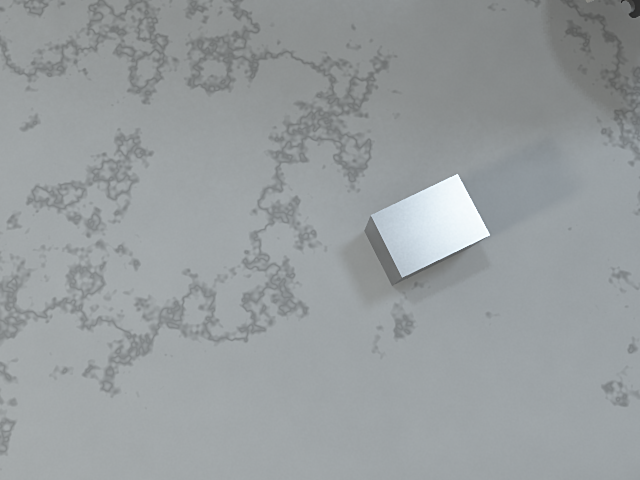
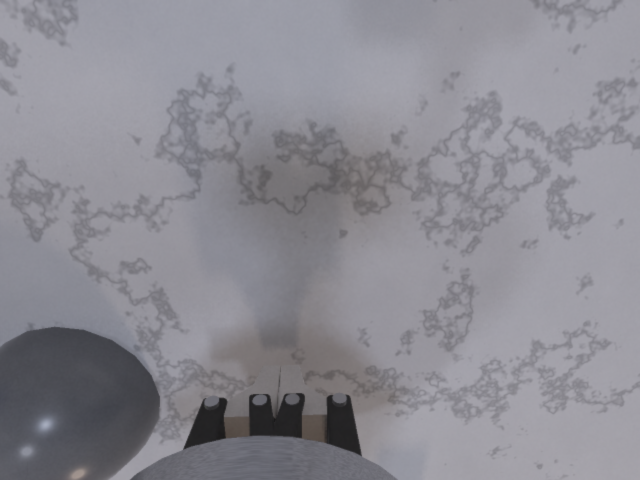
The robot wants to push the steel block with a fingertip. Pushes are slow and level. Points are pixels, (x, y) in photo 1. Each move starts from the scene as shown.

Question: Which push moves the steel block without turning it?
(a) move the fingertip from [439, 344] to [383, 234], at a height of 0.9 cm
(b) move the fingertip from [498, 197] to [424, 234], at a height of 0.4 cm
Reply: (b)
